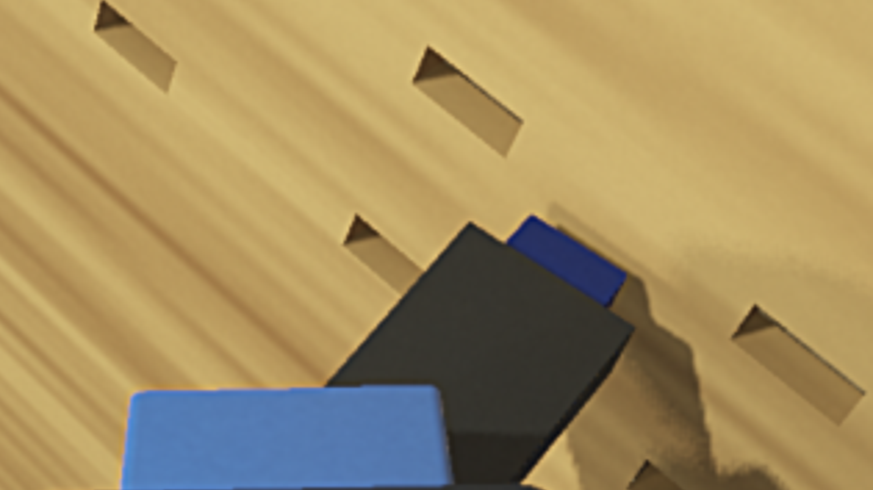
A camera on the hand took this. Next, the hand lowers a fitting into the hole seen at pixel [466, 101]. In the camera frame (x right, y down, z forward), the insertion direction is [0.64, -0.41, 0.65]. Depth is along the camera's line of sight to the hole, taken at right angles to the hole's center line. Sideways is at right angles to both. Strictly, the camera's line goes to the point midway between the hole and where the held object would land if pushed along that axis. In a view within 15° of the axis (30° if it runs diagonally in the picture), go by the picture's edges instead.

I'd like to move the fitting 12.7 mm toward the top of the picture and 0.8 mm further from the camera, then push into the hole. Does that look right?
Not yet. Swing the fitting's tail end 5.4° toward the top of the picture and 5.1° further from the camera, pivoting on its tip. Twist it 2.9° clockwise, as seen from its tail end. Then make that move, and push it straight in.
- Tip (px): (572, 257)
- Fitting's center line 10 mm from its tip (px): (504, 338)
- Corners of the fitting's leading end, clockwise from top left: (531, 212), (629, 274), (614, 302), (518, 241)
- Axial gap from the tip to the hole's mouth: 2.2 mm
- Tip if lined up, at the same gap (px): (447, 115)
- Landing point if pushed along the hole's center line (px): (590, 242)
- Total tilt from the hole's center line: 7.4°
